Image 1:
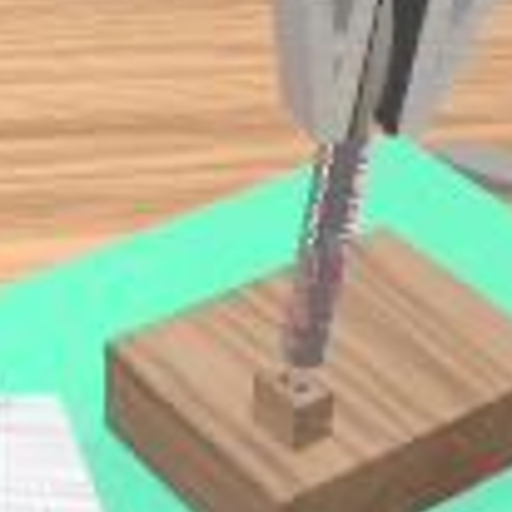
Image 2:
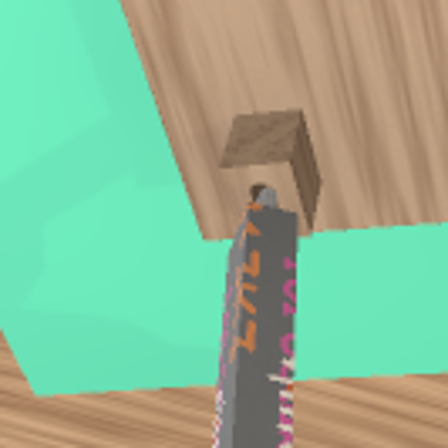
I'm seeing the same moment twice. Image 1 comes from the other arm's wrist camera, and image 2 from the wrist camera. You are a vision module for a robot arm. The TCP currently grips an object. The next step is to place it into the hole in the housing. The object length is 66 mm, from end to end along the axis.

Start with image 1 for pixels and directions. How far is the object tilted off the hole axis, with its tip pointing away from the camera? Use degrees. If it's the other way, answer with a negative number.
-5
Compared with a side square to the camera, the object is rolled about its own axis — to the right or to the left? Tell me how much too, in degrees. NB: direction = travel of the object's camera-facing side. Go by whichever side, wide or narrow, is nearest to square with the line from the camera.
Can't tell exactly from this view: probably between 37° left and 24° right. A closer look or another angle would help.
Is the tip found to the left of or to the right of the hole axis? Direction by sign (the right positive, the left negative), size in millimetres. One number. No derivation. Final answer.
-0.2
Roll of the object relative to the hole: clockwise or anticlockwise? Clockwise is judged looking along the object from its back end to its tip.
clockwise
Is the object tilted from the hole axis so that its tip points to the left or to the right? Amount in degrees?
5° left
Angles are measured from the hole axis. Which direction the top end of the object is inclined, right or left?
It is inclined to the right.
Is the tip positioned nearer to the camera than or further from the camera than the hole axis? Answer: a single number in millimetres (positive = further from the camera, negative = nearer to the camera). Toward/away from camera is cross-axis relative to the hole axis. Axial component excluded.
0.2
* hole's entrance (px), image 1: [294, 381]
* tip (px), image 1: [293, 379]
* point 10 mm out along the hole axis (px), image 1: [299, 331]
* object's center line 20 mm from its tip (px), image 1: [317, 270]
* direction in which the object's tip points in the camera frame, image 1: [-0.08, 0.80, 0.60]
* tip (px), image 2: [264, 203]
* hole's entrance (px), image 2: [265, 203]
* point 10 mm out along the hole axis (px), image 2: [250, 267]
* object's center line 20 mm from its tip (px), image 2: [256, 336]
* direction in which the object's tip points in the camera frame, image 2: [-0.01, -0.78, 0.62]
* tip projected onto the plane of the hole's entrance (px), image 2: [264, 201]
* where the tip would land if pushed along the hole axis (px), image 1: [293, 381]
